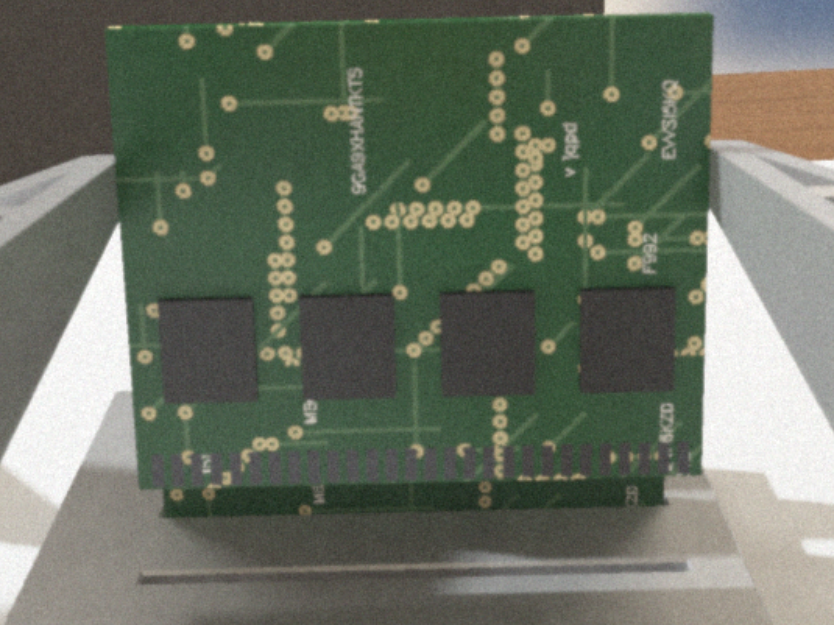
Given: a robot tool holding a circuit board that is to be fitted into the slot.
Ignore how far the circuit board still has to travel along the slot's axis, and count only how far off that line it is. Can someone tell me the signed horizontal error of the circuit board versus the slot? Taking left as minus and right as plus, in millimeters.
+0.8 mm
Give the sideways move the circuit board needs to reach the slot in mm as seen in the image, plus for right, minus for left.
-0.8 mm
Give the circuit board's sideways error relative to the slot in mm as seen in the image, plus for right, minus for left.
+0.8 mm
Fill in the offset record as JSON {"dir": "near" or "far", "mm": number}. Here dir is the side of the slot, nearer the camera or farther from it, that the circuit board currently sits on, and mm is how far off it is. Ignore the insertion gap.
{"dir": "near", "mm": 2.0}
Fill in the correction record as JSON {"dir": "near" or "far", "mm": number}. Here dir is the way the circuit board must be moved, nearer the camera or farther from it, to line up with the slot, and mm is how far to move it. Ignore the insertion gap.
{"dir": "far", "mm": 2.0}
